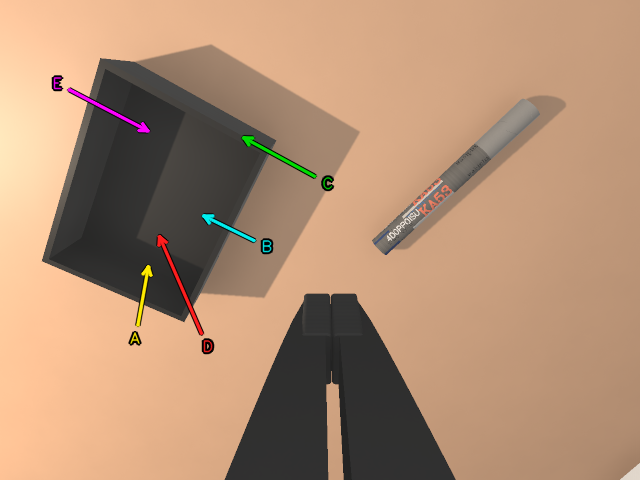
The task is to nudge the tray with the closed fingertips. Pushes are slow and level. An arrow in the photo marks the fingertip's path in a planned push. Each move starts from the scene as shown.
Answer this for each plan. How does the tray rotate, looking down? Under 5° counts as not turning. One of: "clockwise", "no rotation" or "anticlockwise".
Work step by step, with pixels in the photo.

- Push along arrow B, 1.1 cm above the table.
Center of mass: (164, 197)
Path: (254, 240) to (204, 216)
Looking along the push, its line passes 0.1 cm left of the center of mass.
That leaves almost no lever to turn it.
Answer: no rotation

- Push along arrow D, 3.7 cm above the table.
Center of mass: (164, 197)
Path: (201, 333) to (159, 236)
Looking along the push, its line passes 0.3 cm left of the center of mass.
The fingertip meets that side 48° from head-on, so it slides along it, and the force ends up left of the center of mass.
That turns it clockwise.
Answer: clockwise
